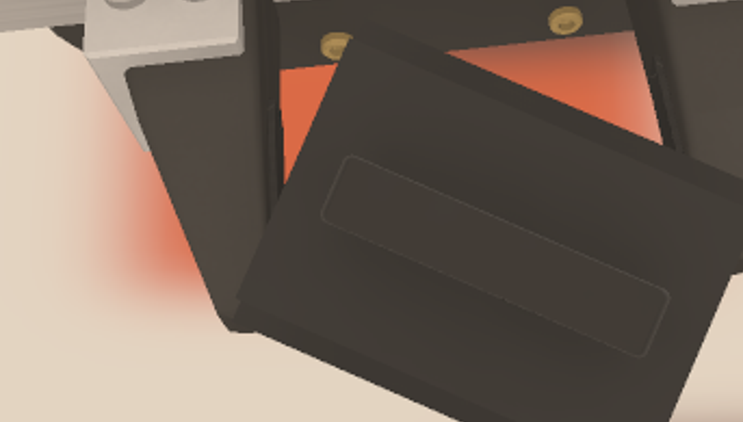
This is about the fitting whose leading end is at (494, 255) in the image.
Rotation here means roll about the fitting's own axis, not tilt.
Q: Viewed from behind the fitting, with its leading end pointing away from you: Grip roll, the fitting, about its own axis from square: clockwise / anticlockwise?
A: Anticlockwise
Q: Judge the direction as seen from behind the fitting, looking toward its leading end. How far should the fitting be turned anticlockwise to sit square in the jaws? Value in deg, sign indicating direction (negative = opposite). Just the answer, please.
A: -30
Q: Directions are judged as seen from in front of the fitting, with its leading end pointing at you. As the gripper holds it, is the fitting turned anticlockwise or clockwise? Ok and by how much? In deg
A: Clockwise, 30 degrees
